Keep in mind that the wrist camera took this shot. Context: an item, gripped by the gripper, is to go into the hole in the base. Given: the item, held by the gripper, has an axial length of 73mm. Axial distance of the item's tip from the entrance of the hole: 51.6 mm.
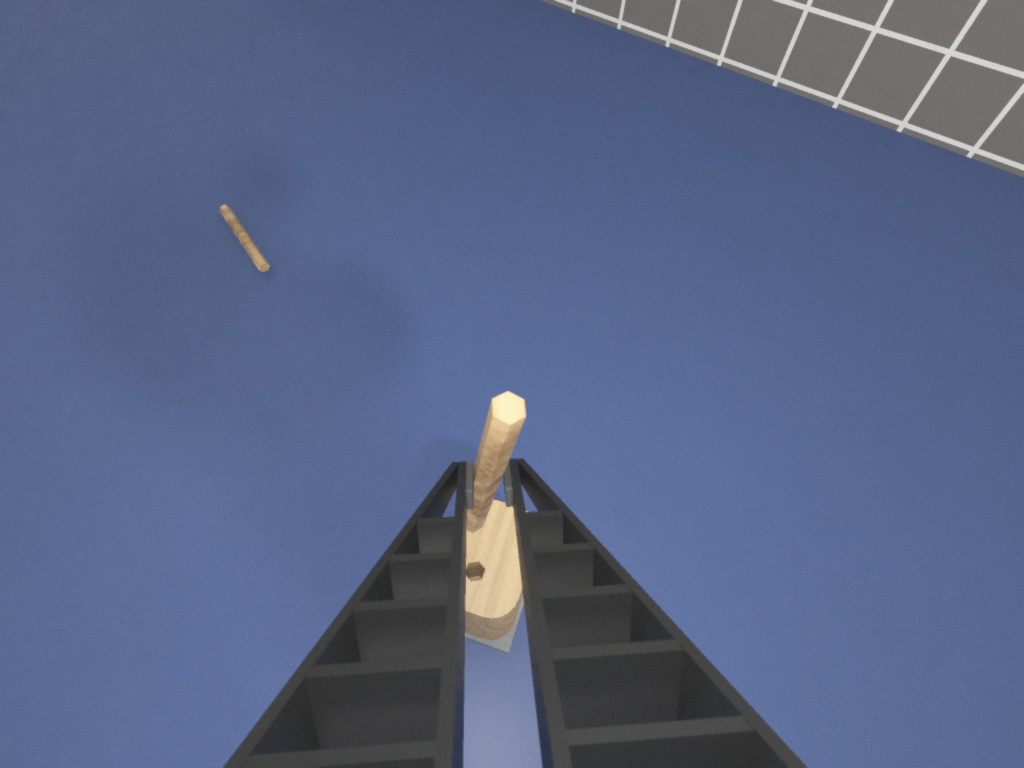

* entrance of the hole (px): [474, 570]

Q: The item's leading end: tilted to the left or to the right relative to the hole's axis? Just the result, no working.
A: left
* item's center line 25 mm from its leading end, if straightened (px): [469, 487]
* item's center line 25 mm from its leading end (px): [481, 493]

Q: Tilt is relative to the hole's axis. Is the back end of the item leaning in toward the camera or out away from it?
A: toward
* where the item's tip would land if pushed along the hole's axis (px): [475, 570]
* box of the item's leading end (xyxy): [461, 510, 482, 532]
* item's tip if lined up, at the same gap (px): [471, 521]
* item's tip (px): [471, 521]

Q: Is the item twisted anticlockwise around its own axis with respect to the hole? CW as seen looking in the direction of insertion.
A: yes
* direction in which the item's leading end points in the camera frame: [-0.16, 0.51, 0.85]
